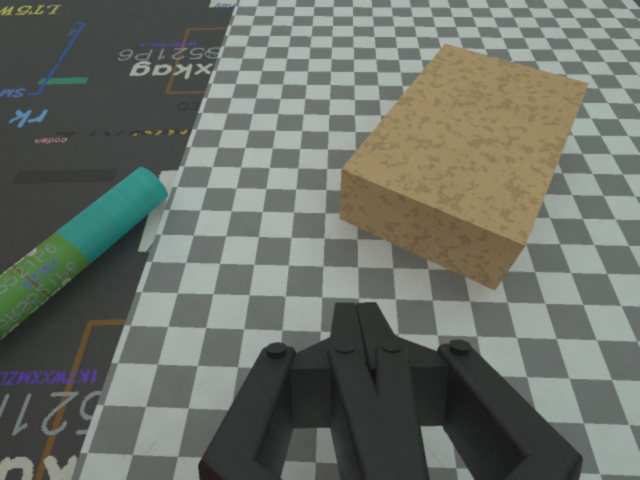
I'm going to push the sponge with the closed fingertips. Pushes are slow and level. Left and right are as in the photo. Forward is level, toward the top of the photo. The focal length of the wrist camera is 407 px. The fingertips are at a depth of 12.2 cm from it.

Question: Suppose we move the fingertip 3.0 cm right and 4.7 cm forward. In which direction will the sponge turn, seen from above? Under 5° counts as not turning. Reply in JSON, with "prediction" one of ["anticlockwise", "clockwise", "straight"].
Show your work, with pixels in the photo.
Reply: The push goes from [355, 325] to [431, 205].
In the photo, it goes mostly up.
The center of mass is at [466, 149]. Projected to the push's height, it's at [468, 143].
The push's line passes through the center of mass.
Pushing up, through the center of mass, slides it with almost no turn.
Answer: {"prediction": "straight"}
